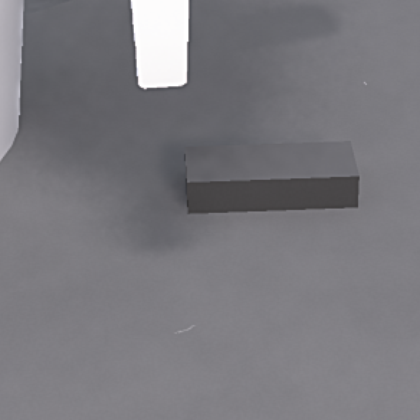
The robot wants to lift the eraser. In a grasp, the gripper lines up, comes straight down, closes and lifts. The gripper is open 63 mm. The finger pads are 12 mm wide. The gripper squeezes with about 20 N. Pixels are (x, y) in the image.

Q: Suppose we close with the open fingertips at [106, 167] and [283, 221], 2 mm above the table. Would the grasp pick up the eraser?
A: No.
